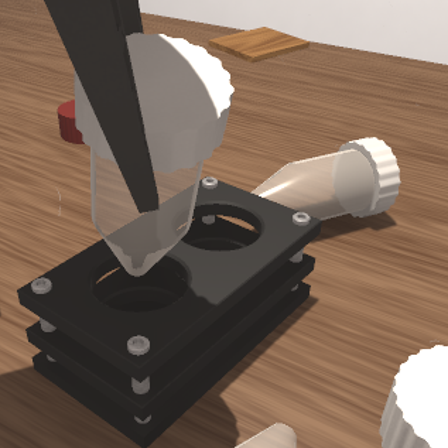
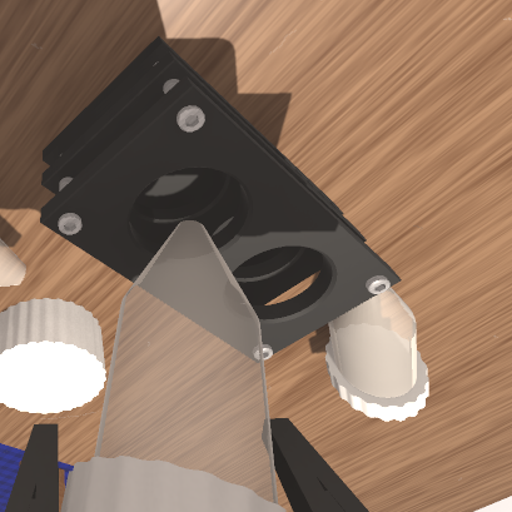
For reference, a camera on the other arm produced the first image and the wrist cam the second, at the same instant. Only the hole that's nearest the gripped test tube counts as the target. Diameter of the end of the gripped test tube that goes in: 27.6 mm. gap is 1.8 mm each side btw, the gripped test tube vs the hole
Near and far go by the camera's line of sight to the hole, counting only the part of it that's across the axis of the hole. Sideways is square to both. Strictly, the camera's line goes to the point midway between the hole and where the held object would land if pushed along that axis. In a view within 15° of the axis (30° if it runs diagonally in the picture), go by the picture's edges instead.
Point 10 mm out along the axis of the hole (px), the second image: [200, 246]
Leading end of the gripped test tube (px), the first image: [136, 267]
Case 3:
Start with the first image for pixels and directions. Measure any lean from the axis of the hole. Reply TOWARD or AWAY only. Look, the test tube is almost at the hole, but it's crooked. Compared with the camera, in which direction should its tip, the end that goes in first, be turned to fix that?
TOWARD
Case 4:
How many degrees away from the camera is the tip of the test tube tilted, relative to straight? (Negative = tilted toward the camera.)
16.7°
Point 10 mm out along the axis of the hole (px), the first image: [138, 251]
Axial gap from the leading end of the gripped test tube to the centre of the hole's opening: 5.1 mm
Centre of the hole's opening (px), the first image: [139, 277]
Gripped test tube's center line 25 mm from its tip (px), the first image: [141, 211]
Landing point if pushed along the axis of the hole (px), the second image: [185, 216]
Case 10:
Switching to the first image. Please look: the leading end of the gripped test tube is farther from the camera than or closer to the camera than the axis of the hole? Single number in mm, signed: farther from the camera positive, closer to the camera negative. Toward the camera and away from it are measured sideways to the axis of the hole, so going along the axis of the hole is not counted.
-1.1
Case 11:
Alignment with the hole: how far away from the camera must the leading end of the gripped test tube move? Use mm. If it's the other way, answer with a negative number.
1.1
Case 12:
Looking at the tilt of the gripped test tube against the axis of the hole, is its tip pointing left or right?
Left
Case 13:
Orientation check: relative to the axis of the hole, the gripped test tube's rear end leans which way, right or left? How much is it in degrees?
5.4° right
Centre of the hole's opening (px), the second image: [189, 218]
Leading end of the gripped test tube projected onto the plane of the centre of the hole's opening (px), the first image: [137, 280]
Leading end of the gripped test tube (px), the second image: [191, 229]
